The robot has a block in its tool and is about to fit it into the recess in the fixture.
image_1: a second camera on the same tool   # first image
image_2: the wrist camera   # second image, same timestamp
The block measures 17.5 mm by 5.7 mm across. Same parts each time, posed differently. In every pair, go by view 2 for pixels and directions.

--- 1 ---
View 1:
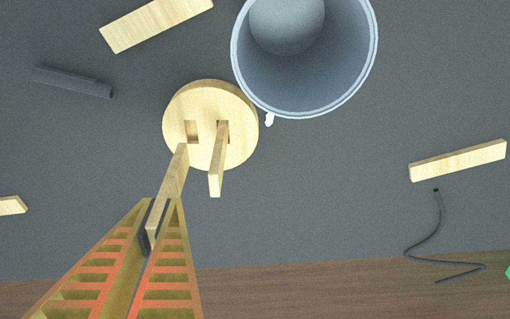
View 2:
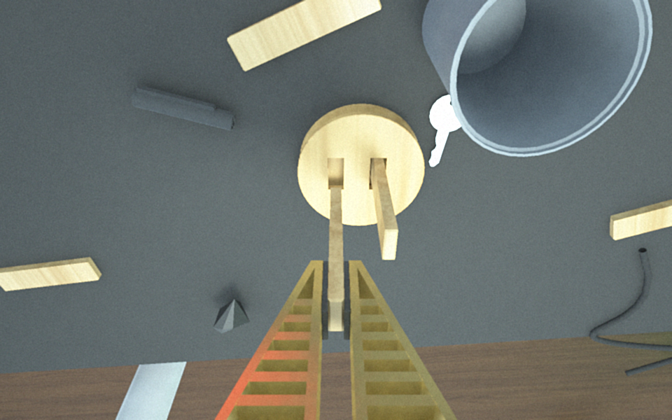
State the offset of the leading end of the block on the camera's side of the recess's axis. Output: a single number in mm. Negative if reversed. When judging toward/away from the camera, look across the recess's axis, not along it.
0.0
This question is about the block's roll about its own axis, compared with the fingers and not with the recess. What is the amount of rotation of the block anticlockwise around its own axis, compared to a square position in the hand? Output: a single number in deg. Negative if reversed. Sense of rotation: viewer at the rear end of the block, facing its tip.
0
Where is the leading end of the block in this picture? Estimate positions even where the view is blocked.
(335, 201)
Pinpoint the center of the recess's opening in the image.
(335, 174)
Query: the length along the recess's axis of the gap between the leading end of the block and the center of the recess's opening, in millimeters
28.5

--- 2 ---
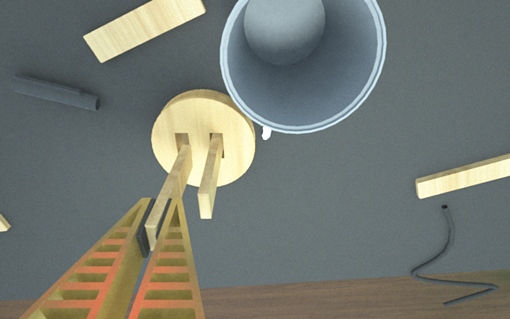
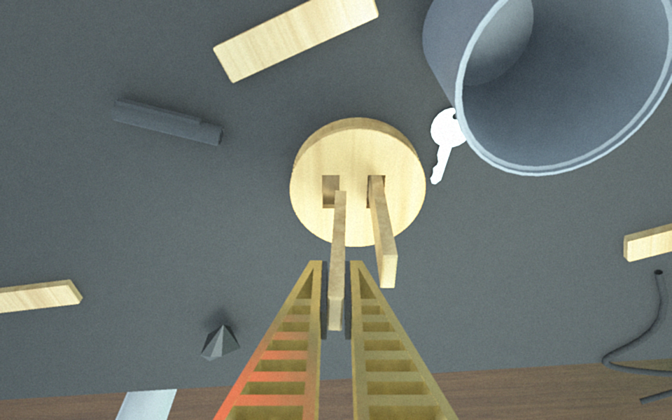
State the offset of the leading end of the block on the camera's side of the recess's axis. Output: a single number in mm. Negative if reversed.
-1.9
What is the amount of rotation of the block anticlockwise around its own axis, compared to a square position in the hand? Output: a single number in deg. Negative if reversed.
-2
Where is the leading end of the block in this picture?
(340, 204)
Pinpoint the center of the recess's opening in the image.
(330, 192)
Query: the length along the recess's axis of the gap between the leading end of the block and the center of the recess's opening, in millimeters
9.2

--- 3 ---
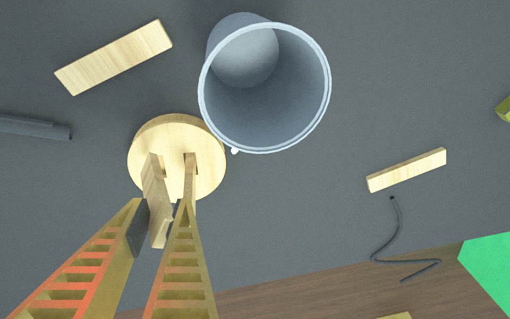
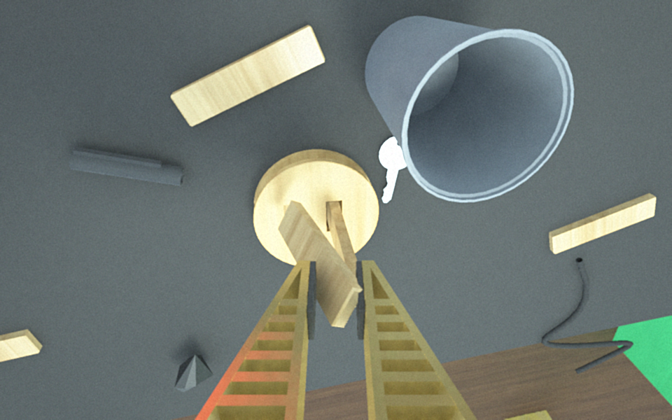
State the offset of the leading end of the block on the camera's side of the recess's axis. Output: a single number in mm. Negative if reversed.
15.2
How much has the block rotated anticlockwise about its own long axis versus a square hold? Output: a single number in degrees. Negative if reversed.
-28
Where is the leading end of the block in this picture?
(288, 215)
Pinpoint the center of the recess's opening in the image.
(292, 220)
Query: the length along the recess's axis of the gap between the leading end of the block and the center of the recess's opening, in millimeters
17.9
